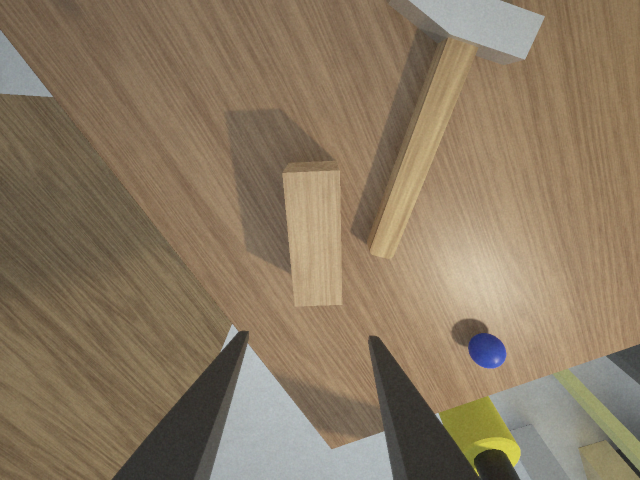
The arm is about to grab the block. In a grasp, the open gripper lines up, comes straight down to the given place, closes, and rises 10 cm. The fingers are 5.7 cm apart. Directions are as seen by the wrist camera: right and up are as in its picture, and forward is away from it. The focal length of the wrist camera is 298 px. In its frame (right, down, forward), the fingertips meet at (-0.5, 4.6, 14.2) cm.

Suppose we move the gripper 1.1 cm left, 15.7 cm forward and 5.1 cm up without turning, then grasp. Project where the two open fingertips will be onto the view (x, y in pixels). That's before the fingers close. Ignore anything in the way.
(275, 234) and (332, 236)

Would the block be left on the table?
Yes
